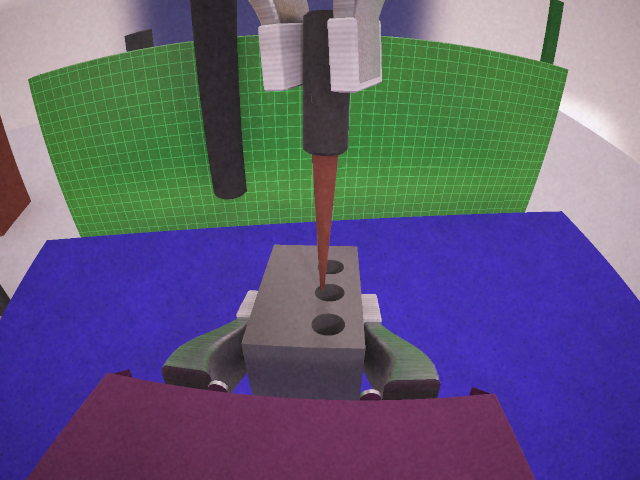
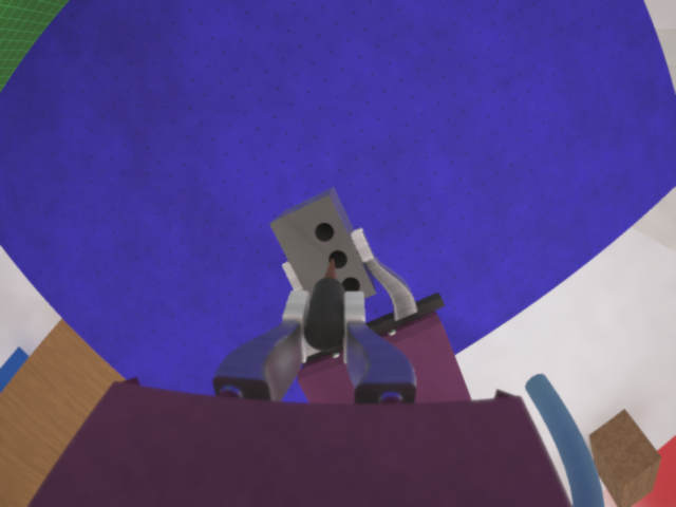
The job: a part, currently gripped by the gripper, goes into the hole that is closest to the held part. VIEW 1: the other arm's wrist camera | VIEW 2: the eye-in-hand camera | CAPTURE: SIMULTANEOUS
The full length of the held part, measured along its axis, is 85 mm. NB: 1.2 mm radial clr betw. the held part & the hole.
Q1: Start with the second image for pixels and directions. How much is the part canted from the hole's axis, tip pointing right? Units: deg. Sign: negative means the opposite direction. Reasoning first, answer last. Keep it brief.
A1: Tip at [332, 260]
50 mm back along its center line: [328, 294]
If it were straight, that would be at [325, 294]
The difference has a component of 2.6 px right
At about 2.52 px/mm, that's 2.6 / 2.52 = 1.0 mm
Its rear end leans asin(1.0 / 50) = 1° that way, so its tip points left
Answer: -1
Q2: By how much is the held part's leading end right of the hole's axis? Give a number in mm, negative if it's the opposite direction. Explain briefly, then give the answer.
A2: Tip at [332, 260], hole at [337, 259]
Gap along the axis ≈ 0.9 mm
Pushed straight in, it lands at [332, 259]
Its miss has a component of 5.3 px left
Scale that way ≈ 1.9 px/mm
Offset = 5.3 / 1.9 = 2.8 mm
Answer: -2.8
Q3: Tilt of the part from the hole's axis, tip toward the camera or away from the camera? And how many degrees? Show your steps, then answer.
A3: Tip at [332, 260]
50 mm back along its center line: [328, 294]
If it were straight, that would be at [325, 294]
The difference has a component of 0.4 px toward the camera
At about 2.34 px/mm, that's 0.4 / 2.34 = 0.2 mm
Its rear end leans asin(0.2 / 50) = 0° that way
Answer: 0 deg
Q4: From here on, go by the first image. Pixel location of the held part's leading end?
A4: [322, 287]
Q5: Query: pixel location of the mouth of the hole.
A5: [329, 292]
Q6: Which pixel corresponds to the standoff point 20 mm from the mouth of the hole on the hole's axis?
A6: [330, 239]
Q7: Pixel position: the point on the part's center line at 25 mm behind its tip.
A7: [323, 220]
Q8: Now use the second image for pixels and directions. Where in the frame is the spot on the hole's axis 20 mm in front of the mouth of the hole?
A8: [336, 271]
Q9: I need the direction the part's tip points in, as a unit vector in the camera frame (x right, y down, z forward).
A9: [0.02, -0.26, 0.97]
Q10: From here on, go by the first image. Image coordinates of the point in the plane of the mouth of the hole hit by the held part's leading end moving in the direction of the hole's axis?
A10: [322, 290]
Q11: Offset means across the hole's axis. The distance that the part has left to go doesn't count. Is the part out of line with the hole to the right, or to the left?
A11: left
